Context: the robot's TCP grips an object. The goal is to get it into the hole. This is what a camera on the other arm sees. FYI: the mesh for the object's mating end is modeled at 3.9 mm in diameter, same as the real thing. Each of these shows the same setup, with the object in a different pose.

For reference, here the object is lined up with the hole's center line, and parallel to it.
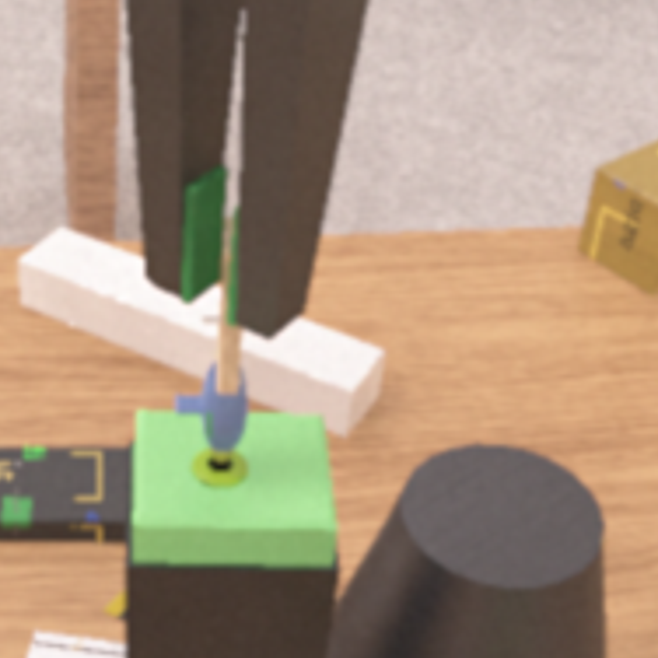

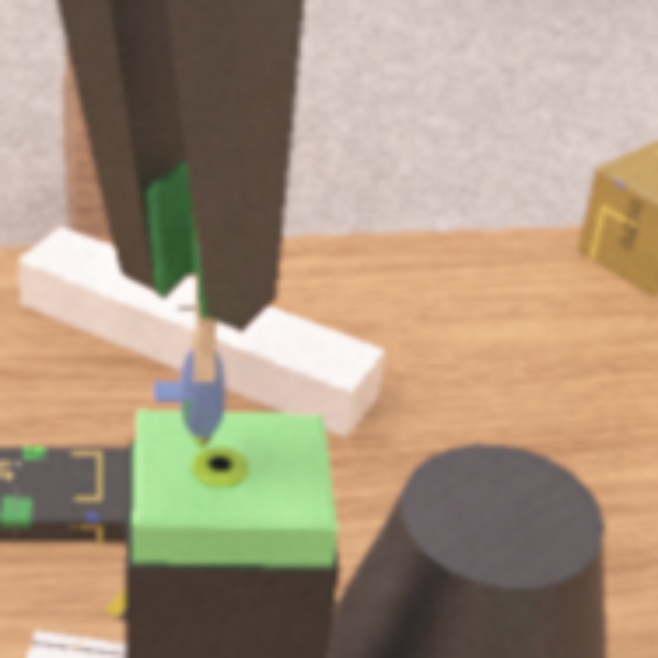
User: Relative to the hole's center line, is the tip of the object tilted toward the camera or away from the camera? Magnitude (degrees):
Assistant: away, 2 degrees

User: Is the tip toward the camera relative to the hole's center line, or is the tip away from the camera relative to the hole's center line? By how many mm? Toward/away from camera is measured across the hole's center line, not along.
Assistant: away, 2 mm

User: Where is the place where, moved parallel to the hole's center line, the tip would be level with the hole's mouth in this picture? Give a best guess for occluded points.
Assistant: [200, 455]

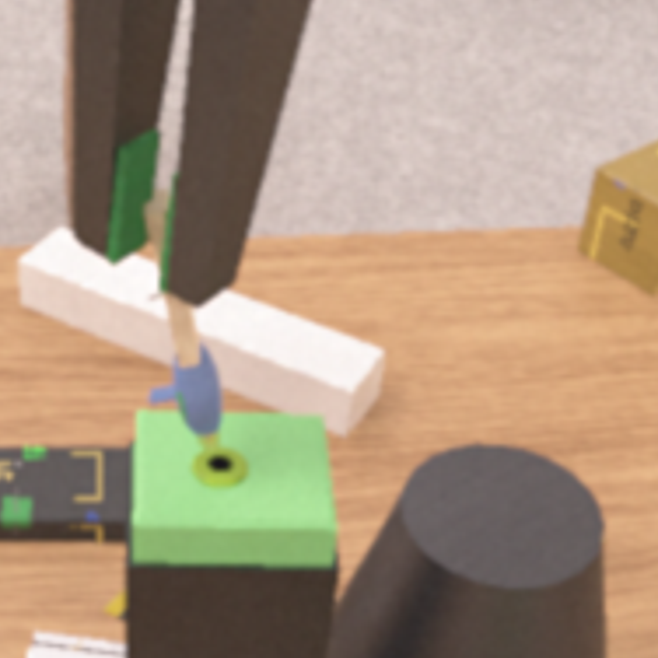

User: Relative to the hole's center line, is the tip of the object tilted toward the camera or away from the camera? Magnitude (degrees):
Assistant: toward, 11 degrees

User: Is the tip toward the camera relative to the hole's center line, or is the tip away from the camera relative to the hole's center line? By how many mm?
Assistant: toward, 1 mm

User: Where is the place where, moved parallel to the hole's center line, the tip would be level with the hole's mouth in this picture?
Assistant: [210, 467]

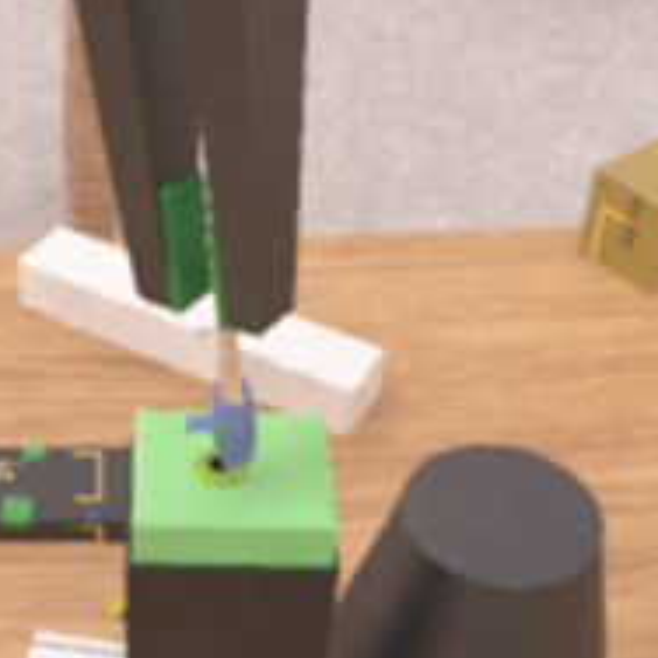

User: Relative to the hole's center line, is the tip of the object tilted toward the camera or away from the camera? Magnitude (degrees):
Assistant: toward, 5 degrees

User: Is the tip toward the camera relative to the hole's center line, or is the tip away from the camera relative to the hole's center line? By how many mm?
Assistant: toward, 3 mm

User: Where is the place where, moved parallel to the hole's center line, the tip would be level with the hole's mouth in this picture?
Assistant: [238, 478]

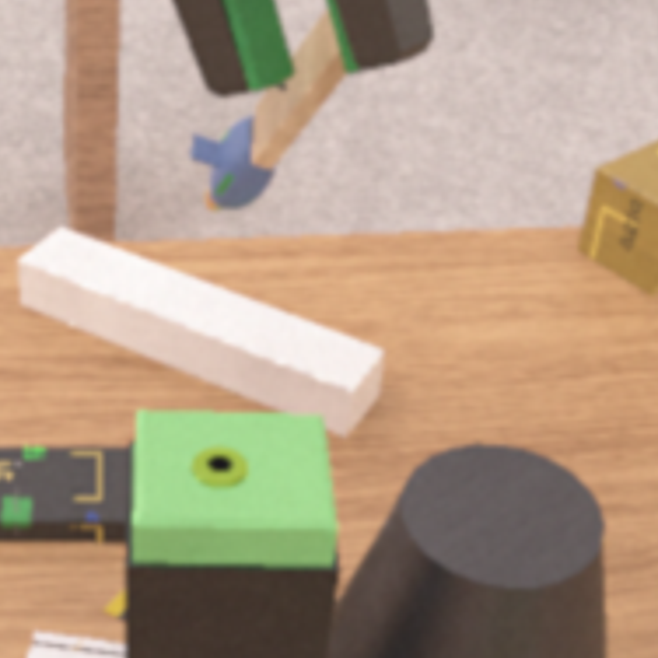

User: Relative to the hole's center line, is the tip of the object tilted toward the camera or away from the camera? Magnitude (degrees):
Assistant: away, 23 degrees

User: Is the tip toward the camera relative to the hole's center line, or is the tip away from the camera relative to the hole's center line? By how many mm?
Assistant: toward, 1 mm

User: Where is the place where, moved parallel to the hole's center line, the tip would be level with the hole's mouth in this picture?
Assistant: [196, 465]

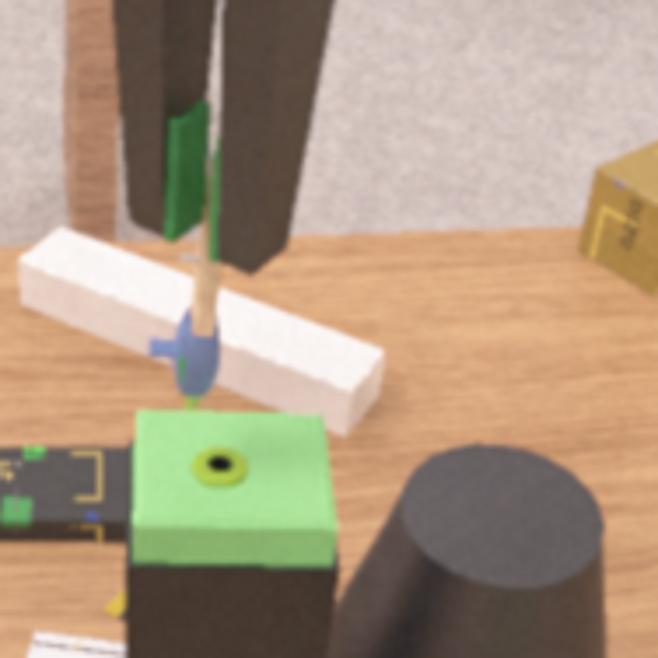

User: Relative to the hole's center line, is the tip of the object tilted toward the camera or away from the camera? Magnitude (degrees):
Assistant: toward, 2 degrees

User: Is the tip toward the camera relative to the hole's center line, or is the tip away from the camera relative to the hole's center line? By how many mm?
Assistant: away, 3 mm

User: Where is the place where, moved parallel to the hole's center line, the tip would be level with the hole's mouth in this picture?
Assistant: [187, 449]

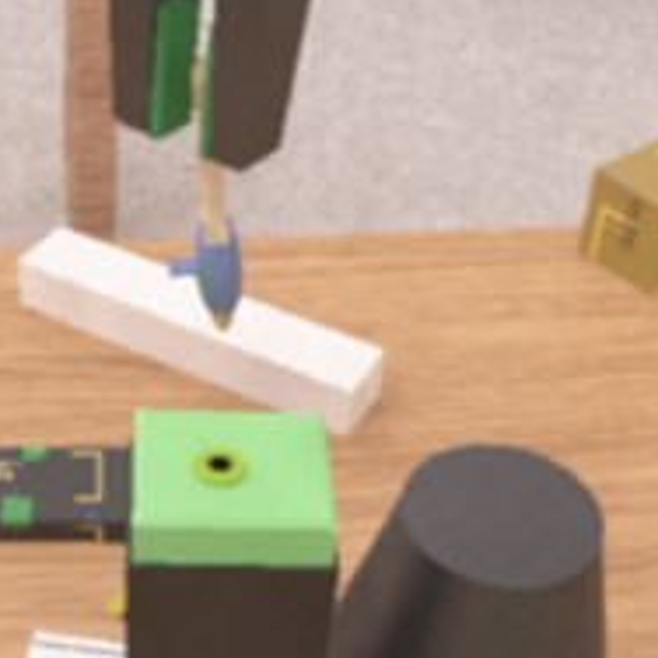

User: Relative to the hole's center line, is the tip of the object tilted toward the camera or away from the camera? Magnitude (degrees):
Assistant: toward, 4 degrees

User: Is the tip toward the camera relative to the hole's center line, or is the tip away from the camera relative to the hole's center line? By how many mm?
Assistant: away, 3 mm

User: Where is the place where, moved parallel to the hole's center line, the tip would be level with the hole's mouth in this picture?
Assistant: [214, 451]
